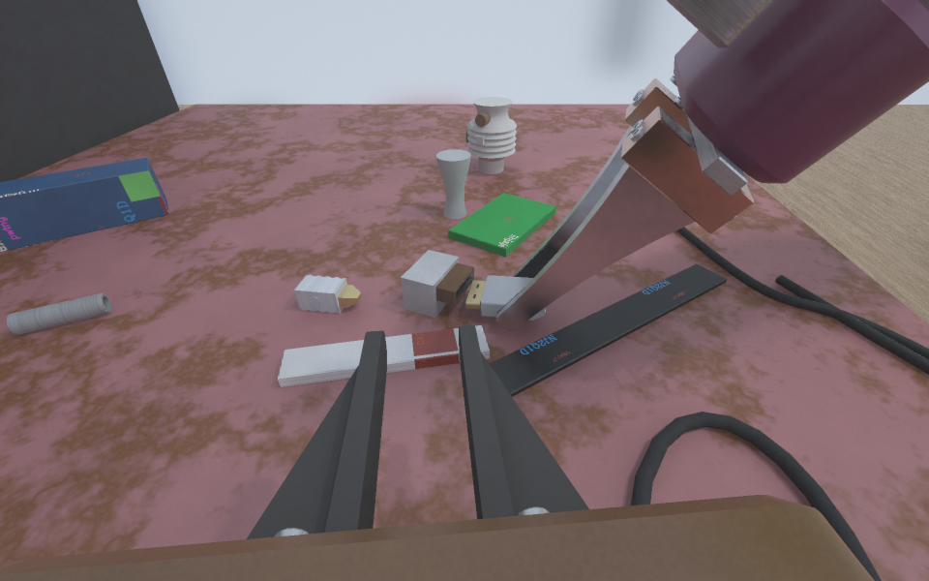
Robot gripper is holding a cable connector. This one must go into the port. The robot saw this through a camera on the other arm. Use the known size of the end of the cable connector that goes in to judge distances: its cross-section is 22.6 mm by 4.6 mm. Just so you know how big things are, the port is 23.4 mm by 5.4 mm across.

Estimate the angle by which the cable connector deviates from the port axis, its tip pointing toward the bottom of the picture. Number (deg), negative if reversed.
10
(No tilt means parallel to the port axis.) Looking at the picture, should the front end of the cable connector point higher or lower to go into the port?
higher
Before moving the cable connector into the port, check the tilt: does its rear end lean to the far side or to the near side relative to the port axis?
far side
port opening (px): (464, 285)
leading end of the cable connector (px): (469, 293)
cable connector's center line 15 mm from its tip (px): (495, 295)
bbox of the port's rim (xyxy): [455, 272, 472, 299]
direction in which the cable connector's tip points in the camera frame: [-0.98, -0.07, 0.21]
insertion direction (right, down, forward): [-0.91, -0.24, 0.35]
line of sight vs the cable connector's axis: 79°
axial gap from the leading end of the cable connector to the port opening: 2.9 mm
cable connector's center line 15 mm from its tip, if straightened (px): (493, 300)
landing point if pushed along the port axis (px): (464, 292)
